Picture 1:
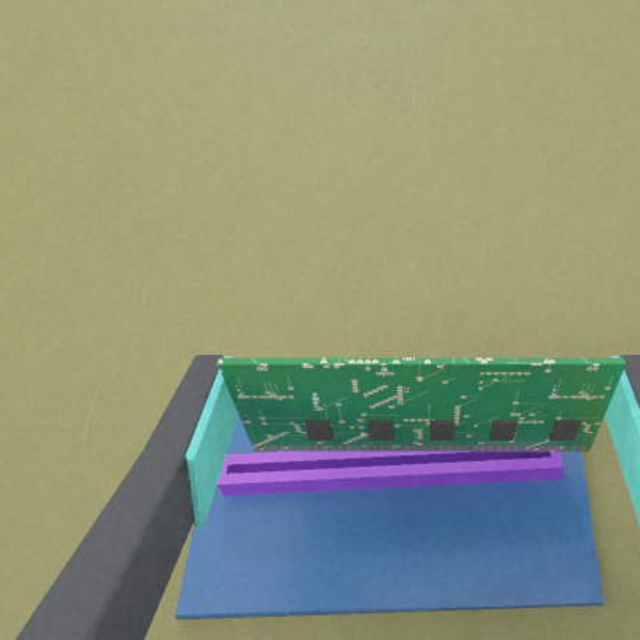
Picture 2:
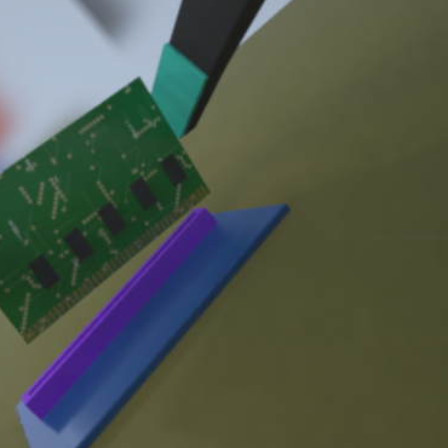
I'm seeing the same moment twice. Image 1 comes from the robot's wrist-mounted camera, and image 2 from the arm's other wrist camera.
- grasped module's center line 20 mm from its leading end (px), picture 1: [421, 415]
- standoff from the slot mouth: 6 mm
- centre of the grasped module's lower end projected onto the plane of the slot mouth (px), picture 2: [137, 276]
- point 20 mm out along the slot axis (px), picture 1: [372, 423]
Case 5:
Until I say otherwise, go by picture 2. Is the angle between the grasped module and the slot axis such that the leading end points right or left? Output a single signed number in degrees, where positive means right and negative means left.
-8
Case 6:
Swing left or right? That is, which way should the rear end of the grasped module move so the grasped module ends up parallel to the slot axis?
left
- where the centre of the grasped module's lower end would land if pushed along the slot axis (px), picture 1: [425, 460]
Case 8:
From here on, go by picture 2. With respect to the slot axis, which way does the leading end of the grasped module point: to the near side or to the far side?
far side
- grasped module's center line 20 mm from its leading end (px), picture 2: [91, 214]
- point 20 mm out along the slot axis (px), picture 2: [75, 255]
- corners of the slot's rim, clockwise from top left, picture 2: [191, 215], [194, 215], [31, 393], [30, 390]
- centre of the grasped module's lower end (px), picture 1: [421, 448]
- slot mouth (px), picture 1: [385, 461]
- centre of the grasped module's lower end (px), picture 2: [124, 263]
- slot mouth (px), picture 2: [117, 298]
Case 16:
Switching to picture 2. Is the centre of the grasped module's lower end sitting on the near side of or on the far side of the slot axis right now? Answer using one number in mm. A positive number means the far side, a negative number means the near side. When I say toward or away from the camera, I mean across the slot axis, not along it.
2
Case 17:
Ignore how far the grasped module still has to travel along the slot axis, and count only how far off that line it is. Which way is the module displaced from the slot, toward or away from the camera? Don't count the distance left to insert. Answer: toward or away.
away
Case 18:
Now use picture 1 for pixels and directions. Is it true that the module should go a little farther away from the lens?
Yes
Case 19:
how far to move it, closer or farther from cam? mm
farther, 4 mm
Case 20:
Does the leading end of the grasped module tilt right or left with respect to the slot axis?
left
